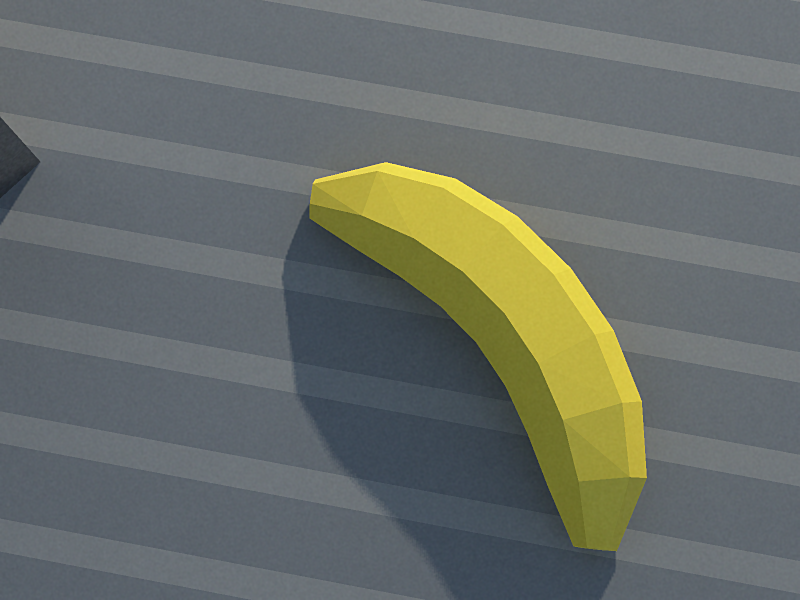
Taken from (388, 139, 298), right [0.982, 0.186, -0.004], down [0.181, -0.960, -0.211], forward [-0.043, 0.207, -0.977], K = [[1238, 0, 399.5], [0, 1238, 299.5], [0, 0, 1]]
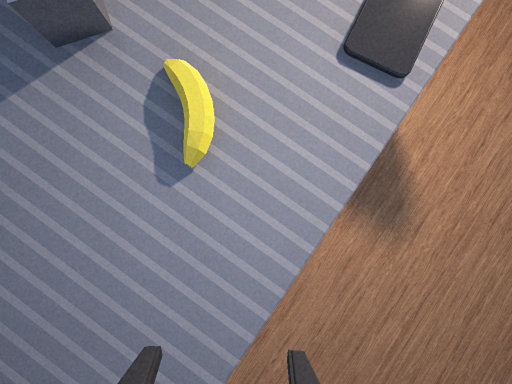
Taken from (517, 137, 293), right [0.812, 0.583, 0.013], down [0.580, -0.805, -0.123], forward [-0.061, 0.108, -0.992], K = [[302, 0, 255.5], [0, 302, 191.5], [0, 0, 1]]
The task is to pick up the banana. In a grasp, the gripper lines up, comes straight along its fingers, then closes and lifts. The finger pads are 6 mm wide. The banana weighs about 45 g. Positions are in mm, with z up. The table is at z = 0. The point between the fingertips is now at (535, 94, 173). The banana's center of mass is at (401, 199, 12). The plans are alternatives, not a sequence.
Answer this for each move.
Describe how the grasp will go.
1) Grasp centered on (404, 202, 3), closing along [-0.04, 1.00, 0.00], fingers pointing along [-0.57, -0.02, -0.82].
A finger hits the banana on the way in.
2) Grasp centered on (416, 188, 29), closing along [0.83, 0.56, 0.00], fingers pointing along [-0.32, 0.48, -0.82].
The fingers miss it, and close on air.
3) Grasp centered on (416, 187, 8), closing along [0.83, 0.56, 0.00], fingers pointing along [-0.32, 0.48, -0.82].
It's held firmly, and lifts cleanly.
